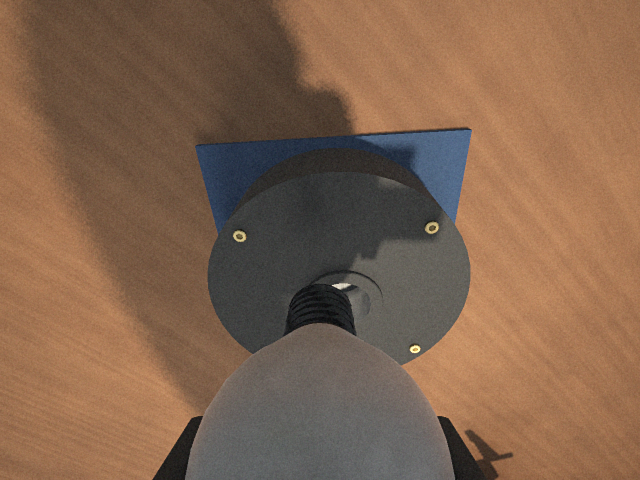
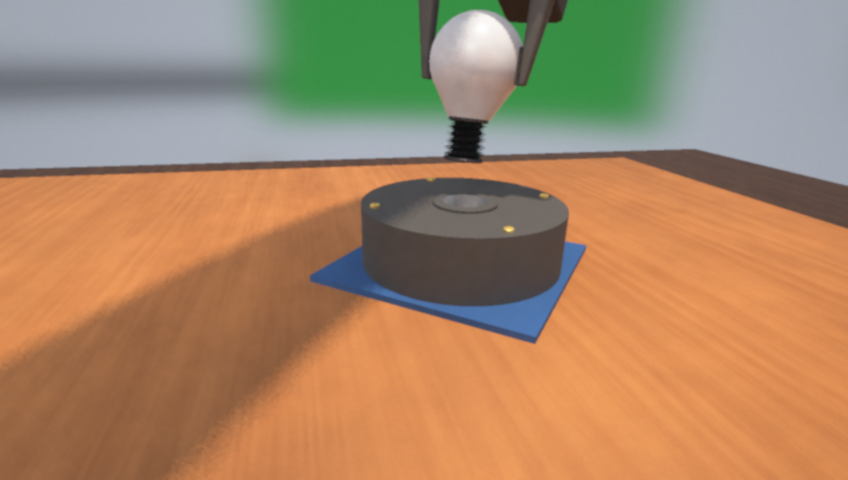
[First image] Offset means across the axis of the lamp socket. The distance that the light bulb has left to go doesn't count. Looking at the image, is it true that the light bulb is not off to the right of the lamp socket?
Yes

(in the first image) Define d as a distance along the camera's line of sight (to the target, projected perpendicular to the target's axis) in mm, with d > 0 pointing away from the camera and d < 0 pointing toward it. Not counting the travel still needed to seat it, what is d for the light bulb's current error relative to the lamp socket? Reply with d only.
-16.5

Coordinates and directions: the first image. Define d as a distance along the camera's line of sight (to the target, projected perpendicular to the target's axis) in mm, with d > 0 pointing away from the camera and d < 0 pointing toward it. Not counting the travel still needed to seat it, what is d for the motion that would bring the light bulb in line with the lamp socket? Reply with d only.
16.5

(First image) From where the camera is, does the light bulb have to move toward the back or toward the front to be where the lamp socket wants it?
back

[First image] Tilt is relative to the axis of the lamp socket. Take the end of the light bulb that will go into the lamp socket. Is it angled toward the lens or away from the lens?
Away from the lens

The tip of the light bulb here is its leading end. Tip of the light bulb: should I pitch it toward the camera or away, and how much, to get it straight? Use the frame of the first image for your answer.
Toward, 9°
